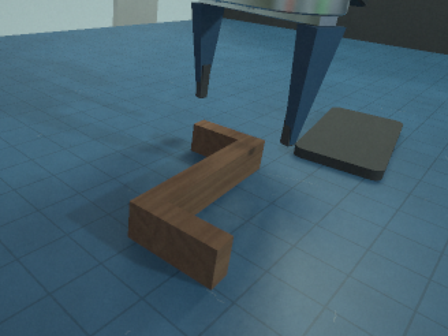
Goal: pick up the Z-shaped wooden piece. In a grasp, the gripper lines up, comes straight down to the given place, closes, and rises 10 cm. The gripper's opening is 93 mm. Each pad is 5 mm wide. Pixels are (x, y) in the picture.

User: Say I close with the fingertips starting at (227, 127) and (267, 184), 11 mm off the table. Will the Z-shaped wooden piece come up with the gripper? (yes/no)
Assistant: no
